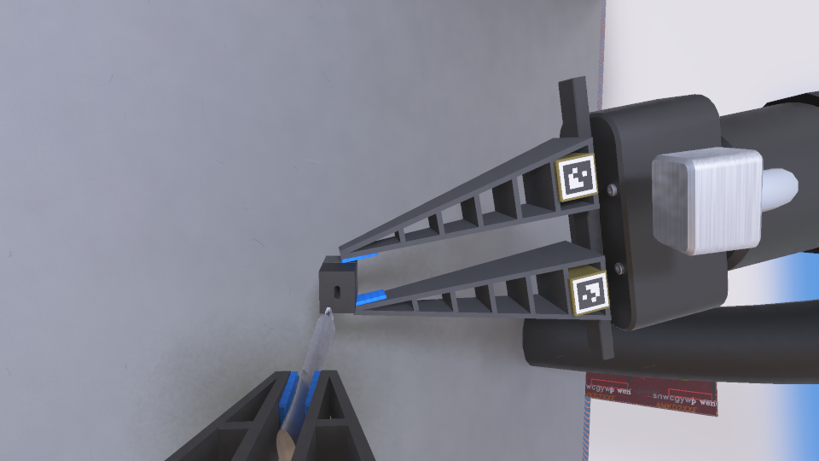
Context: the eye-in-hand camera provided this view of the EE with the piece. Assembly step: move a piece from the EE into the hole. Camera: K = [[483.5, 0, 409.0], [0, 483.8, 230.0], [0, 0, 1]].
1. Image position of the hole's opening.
[337, 292]

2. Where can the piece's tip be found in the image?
[329, 313]

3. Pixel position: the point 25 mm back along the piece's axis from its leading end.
[321, 342]

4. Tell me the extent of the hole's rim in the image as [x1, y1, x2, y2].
[334, 286, 339, 299]

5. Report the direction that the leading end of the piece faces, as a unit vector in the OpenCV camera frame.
[-0.06, -0.16, 0.98]

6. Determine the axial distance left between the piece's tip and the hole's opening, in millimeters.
18.9

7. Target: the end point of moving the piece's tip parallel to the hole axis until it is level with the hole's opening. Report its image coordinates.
[334, 296]

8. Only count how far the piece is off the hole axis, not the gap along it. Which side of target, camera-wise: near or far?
Far.

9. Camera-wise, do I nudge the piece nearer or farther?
nearer

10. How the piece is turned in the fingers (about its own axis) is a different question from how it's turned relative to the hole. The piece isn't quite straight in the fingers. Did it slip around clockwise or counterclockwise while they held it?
It slipped around counterclockwise, 12 degrees.

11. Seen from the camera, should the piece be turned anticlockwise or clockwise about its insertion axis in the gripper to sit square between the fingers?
Clockwise

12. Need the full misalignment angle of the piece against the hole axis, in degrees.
1
